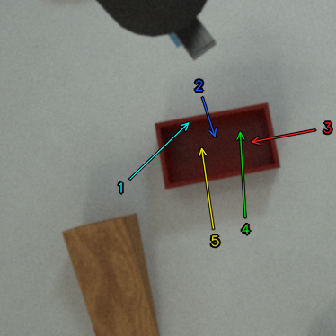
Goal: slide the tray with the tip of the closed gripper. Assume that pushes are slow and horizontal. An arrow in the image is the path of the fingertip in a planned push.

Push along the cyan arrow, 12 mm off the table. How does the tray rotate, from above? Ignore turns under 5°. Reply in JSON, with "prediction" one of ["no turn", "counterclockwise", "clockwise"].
{"prediction": "clockwise"}
